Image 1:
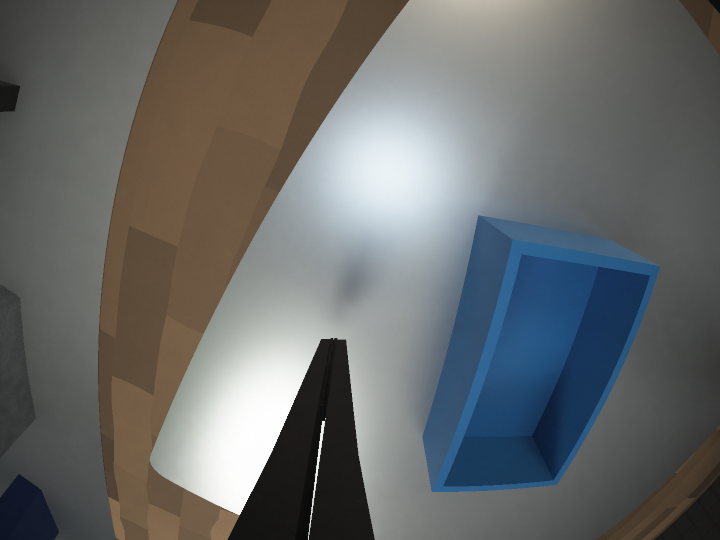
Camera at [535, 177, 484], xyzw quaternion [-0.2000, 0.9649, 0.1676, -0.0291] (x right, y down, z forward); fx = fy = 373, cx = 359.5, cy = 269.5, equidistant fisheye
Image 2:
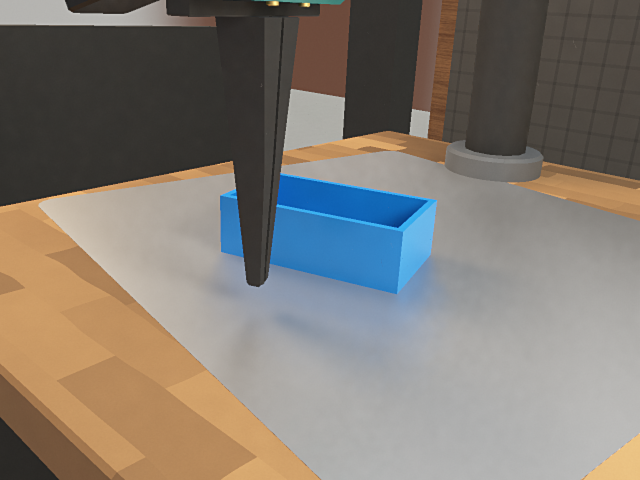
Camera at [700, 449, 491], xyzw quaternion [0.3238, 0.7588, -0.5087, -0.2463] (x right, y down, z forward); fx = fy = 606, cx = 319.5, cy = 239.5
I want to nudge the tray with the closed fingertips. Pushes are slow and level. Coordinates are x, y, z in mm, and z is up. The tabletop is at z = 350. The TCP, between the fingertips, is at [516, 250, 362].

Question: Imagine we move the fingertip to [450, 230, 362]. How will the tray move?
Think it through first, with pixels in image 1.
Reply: The push goes from [334, 345] to [503, 358].
In image 1, it goes mostly right.
The center of mass is at [526, 364].
The push's line passes through the center of mass.
Pushing right, through the center of mass, slides it with almost no turn.
Answer: It slides along with almost no turn.
